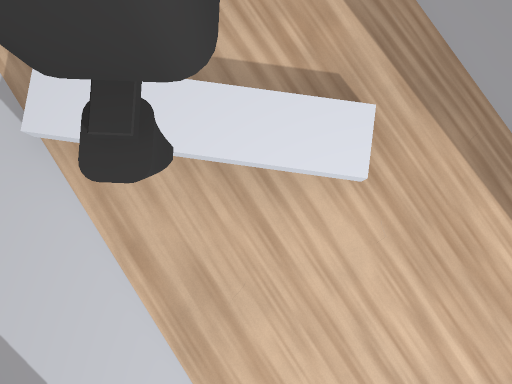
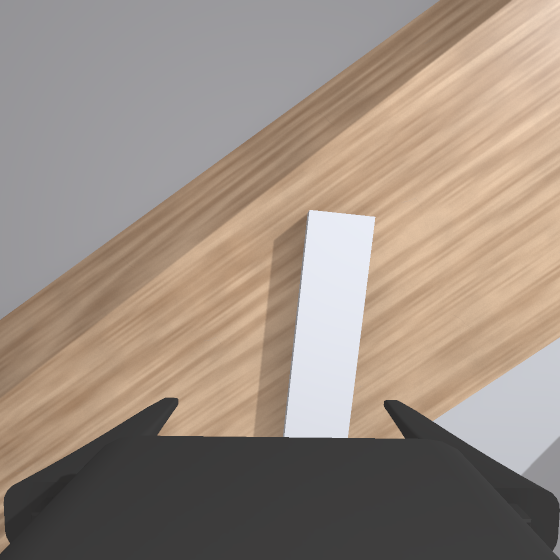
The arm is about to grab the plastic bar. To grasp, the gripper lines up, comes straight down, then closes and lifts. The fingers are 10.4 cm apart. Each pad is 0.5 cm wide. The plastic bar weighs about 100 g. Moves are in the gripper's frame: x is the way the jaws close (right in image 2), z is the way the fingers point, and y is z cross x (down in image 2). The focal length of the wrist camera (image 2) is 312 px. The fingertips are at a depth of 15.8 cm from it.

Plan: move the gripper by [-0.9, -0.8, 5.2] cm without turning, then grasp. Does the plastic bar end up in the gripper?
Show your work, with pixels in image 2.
Open fingertips: [190, 354] and [345, 356]
Their height above the table: 0.5 cm
Way in: a finger hits the plastic bar at [348, 358].
Answer: No

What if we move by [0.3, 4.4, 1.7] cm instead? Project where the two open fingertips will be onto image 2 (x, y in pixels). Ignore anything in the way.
[194, 463] and [377, 465]

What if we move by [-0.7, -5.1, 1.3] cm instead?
[173, 299] and [366, 300]
